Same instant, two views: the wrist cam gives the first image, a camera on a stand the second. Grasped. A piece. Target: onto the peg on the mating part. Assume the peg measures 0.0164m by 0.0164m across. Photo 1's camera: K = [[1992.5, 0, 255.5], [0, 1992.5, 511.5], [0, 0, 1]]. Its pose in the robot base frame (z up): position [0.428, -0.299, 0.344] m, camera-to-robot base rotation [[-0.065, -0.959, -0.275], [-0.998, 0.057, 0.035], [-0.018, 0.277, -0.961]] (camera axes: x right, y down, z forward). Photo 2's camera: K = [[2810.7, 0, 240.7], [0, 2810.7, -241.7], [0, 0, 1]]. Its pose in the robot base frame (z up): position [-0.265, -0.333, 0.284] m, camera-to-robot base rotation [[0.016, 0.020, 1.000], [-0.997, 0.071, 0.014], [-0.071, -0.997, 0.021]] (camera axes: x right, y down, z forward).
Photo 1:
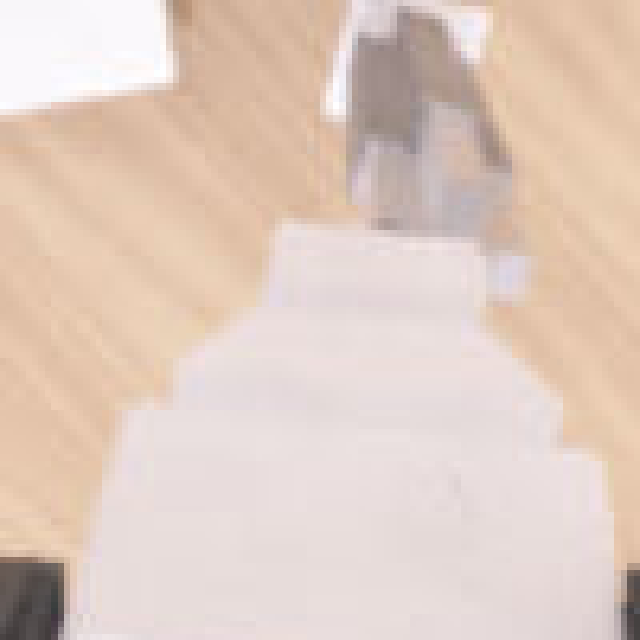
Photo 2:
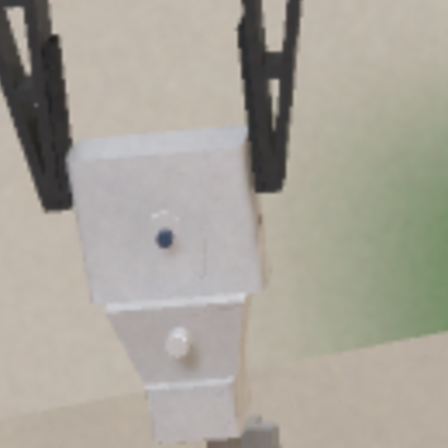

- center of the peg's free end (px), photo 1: (448, 261)
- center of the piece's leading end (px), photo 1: (368, 323)
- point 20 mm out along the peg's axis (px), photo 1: (459, 312)
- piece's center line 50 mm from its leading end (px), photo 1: (348, 595)
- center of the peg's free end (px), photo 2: (241, 425)
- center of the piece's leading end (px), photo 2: (204, 420)
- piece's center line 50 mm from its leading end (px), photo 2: (170, 221)
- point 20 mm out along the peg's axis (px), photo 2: (233, 341)
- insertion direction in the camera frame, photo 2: [0.10, 0.99, 0.06]
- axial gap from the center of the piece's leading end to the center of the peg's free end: 3.6 mm
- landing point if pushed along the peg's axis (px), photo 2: (205, 435)
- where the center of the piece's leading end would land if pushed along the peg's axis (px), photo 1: (367, 314)
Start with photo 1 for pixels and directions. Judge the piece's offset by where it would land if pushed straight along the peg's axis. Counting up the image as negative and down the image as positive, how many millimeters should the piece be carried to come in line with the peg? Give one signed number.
-5.7 mm
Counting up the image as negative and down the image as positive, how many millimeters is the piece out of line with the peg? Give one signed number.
+5.7 mm
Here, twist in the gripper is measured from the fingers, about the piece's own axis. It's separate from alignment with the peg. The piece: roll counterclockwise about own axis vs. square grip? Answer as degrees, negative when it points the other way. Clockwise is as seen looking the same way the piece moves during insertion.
-5
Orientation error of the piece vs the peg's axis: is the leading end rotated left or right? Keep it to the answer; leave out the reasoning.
right
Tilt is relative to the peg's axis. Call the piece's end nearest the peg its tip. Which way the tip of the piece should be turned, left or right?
It should be turned to the left.
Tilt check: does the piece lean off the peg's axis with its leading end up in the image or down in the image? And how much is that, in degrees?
up, 10°
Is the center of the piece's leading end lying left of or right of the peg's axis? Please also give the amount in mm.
left, 8.0 mm
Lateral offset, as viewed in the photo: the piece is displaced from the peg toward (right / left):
Left
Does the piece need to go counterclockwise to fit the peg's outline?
No
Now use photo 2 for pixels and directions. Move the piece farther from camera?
Yes
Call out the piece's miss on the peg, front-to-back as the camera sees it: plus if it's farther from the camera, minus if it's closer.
-4.7 mm
